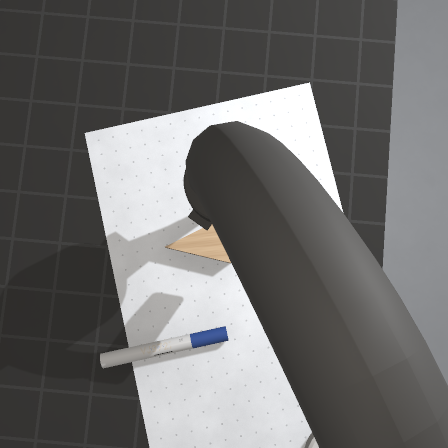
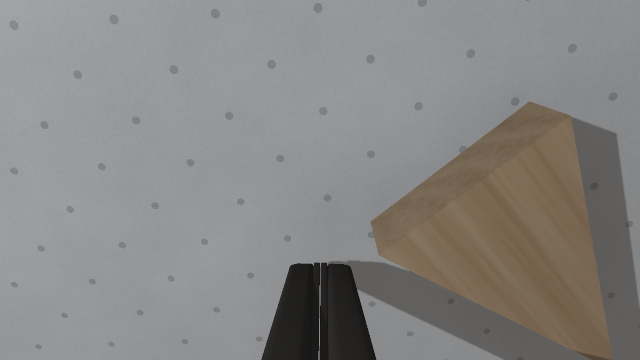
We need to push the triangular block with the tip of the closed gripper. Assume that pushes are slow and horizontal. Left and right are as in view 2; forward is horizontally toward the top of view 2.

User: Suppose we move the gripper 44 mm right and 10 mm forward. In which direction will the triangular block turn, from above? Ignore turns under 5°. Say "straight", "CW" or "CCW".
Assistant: CW
